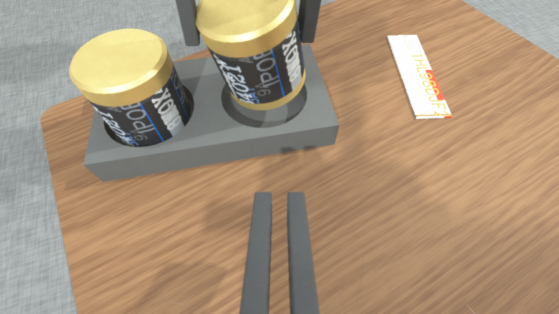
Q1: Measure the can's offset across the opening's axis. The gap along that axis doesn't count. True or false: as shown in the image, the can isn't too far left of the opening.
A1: True
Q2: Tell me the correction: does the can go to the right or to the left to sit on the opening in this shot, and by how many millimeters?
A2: To the left, 2.9 millimeters
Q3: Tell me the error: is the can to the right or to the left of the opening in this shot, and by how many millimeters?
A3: To the right, 2.9 millimeters
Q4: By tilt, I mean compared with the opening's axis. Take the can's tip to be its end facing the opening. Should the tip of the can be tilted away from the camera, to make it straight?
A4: No
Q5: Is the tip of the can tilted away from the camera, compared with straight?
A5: Yes
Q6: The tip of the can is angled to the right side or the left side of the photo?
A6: It is angled to the right side.
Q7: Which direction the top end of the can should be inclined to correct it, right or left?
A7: It should be inclined to the right.
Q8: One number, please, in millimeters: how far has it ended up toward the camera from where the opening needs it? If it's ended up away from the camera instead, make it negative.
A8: -3.7 mm
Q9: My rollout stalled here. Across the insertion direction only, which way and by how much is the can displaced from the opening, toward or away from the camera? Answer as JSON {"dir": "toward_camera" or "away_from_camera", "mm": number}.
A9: {"dir": "away_from_camera", "mm": 3.7}
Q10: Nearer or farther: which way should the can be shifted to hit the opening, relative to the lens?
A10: Nearer
